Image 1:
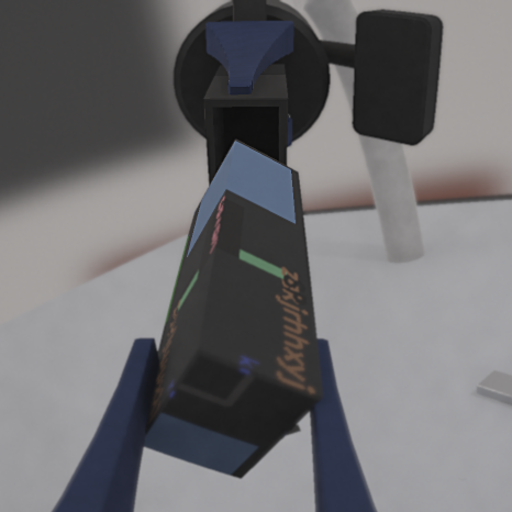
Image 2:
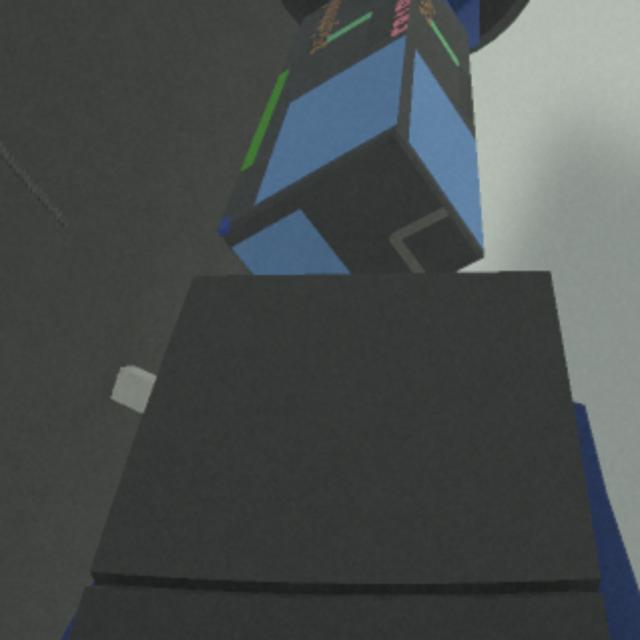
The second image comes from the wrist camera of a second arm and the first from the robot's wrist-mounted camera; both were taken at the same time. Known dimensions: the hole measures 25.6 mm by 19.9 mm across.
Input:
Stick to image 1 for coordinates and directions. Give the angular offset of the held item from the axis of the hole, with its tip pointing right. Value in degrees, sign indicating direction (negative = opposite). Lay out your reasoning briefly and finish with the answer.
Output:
Tip at (245, 191)
50 mm back along its center line: (233, 307)
If it were straight, that would be at (233, 307)
The difference has a component of 0.0 px right
At about 5.33 px/mm, that's 0.0 / 5.33 = 0.0 mm
Its back end leans asin(0.0 / 50) = 0° that way
=> 0
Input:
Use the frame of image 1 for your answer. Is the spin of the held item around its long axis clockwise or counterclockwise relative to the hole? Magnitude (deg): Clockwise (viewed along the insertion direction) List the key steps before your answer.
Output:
Across its tip, its midline runs from (215, 176) to (273, 206)
Matched to the hole, that would run from (212, 191) to (278, 191)
So it's rolled about 30° clockwise
=> 30° clockwise
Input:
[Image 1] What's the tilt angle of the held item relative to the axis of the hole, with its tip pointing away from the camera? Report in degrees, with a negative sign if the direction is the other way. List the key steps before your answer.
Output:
If it were straight, the held item would be seen about 26° from end-on
It's seen about 26° from end-on
Its back end leans 26 - 26 = 0°
=> 0
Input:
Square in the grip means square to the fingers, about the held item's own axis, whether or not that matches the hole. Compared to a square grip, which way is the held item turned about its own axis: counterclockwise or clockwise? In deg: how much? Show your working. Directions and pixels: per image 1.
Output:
Across its tip, its midline runs from (215, 176) to (273, 206)
Square in the fingers, that would run from (212, 191) to (278, 191)
So it's rolled about 30° clockwise
=> 30° clockwise
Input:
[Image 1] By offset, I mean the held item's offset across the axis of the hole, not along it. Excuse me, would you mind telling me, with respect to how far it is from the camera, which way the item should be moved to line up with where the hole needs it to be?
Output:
Nearer the camera
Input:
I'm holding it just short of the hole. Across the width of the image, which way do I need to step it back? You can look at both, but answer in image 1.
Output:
To the left.
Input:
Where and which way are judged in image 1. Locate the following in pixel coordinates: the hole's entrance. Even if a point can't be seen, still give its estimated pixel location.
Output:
(246, 146)
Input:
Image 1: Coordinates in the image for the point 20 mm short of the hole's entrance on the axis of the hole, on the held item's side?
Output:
(243, 172)
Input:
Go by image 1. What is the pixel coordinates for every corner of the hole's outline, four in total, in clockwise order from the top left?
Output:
(212, 107), (279, 106), (278, 183), (216, 184)
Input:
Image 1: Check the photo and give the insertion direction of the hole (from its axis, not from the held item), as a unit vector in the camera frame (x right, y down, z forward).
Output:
[-0.01, -0.56, 0.83]
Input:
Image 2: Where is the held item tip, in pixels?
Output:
(349, 247)
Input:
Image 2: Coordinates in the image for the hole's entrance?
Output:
(378, 381)
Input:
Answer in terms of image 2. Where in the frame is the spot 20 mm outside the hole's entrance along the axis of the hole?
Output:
(388, 263)
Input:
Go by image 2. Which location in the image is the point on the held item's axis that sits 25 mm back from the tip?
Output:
(365, 148)
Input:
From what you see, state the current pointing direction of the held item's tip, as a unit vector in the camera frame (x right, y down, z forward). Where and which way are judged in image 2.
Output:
[0.01, 0.54, -0.84]
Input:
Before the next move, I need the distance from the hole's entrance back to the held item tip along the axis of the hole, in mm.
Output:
22.8
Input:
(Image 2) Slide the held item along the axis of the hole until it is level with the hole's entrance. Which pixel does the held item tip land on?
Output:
(329, 378)
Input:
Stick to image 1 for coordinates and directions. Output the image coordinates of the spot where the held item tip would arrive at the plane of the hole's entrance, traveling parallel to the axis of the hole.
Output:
(248, 159)
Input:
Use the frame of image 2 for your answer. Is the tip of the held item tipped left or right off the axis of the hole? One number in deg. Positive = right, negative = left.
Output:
0
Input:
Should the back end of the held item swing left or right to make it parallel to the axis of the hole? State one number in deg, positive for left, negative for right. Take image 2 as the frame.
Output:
0
